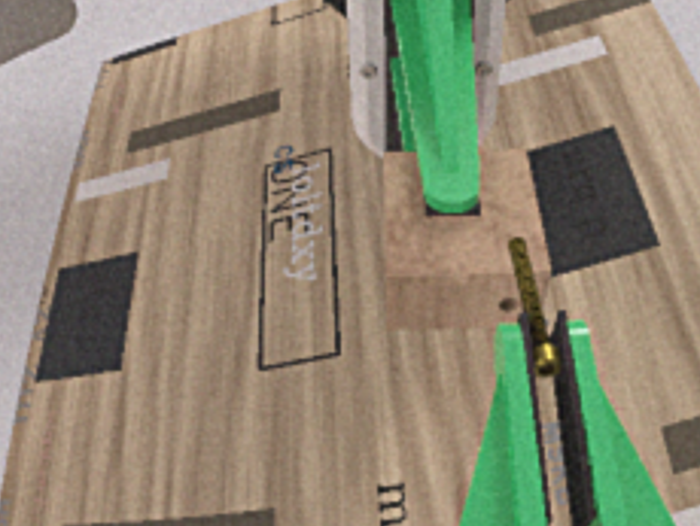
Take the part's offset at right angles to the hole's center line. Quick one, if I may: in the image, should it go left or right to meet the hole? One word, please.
left
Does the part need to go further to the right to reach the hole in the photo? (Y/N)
N
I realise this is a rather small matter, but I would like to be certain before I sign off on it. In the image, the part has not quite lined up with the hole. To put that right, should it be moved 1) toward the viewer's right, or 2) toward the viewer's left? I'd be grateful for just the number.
2
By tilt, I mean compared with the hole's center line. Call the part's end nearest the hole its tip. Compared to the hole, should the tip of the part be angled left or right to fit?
Right.
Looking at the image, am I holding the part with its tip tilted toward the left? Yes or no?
Yes
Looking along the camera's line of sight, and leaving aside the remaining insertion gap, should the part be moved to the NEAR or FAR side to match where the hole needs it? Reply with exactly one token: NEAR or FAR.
FAR
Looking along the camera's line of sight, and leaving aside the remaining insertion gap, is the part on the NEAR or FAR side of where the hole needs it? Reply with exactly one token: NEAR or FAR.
NEAR
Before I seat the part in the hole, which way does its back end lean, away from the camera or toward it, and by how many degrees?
Toward the camera, by 3 degrees.
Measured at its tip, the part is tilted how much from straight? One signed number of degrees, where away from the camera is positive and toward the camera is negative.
+3°
